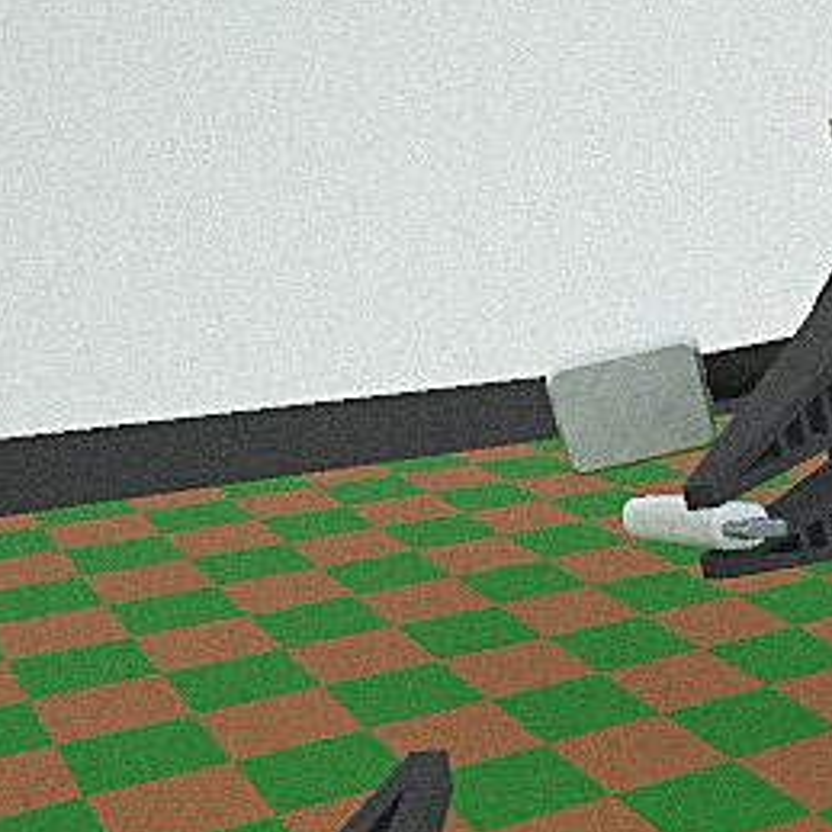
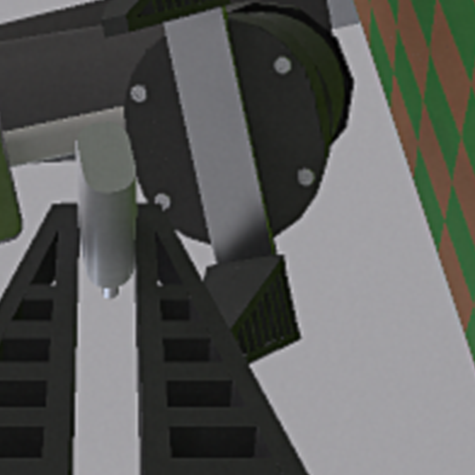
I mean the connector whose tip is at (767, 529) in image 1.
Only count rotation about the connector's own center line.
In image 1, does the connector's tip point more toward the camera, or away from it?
toward
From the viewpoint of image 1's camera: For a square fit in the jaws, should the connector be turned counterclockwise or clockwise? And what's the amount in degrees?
counterclockwise, 11°
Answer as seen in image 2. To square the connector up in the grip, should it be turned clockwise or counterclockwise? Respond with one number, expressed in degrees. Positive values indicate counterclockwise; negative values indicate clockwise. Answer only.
-11
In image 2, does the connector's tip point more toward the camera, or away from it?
away
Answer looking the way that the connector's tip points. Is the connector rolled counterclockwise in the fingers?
yes
